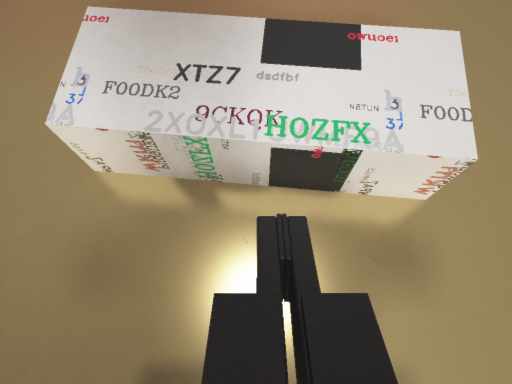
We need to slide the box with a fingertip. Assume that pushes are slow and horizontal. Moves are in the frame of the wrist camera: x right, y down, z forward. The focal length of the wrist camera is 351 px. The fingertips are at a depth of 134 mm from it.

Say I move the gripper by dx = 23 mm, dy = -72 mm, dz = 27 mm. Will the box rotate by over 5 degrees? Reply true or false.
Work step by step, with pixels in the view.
The push goes from (280, 234) to (326, 71).
In the view, it goes mostly up.
The center of mass is at (262, 106). Projected to the push's height, it's at (262, 120).
The push's line passes right of the center of mass.
Pushing up, right of the center of mass, turns it counterclockwise.
Answer: true

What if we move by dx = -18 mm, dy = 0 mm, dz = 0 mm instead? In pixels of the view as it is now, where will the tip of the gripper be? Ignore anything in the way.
(234, 234)

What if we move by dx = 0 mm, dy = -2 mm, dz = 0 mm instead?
(280, 228)
